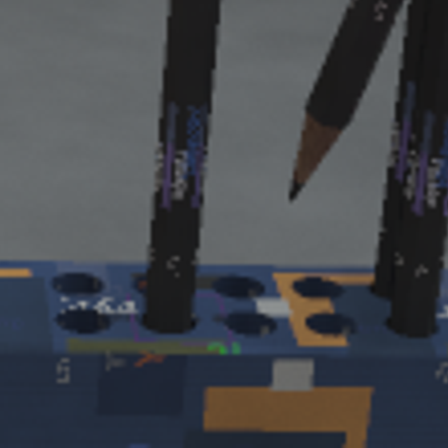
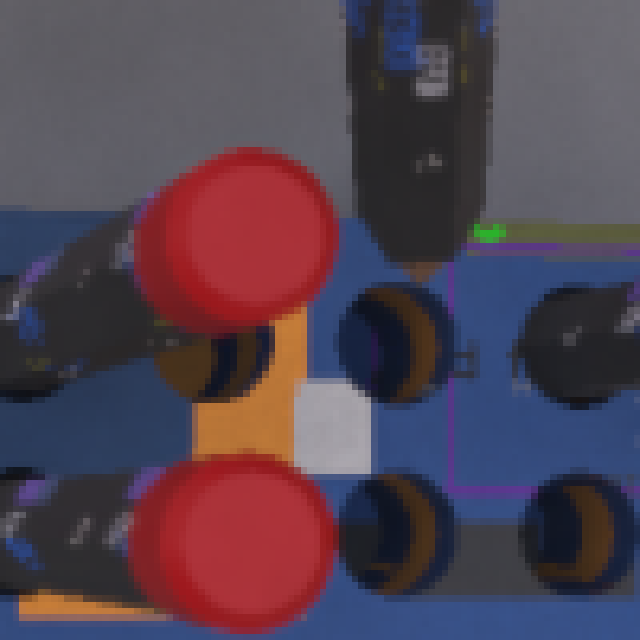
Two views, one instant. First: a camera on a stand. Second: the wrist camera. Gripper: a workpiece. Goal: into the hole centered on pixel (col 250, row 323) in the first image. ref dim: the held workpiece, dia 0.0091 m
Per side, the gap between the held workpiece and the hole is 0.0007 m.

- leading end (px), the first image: [290, 199]
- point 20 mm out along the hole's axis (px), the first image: [260, 226]
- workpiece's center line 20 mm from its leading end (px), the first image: [329, 110]
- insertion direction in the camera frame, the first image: [-0.10, 0.92, 0.39]
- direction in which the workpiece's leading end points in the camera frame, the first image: [-0.35, 0.79, 0.49]
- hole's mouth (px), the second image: [398, 343]
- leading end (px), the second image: [420, 279]
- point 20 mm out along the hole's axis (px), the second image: [455, 330]
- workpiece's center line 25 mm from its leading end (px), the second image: [420, 184]
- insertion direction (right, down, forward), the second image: [-0.23, 0.16, 0.96]
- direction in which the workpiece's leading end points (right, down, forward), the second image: [0.00, 0.35, 0.94]
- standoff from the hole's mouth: 26.9 mm
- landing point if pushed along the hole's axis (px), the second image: [346, 301]
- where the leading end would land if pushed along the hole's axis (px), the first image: [276, 331]
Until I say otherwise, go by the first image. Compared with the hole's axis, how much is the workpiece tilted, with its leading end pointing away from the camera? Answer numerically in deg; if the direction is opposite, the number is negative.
8
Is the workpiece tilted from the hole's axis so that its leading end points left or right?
left
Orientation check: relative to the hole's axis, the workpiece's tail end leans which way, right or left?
right
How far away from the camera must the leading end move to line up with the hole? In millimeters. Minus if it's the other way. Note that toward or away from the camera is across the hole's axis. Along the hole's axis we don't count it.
2.5
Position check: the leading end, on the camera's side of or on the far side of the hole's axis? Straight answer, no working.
camera's side
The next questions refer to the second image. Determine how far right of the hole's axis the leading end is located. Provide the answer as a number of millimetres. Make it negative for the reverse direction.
-4.5
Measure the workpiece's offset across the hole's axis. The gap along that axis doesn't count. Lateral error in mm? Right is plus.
-4.5 mm
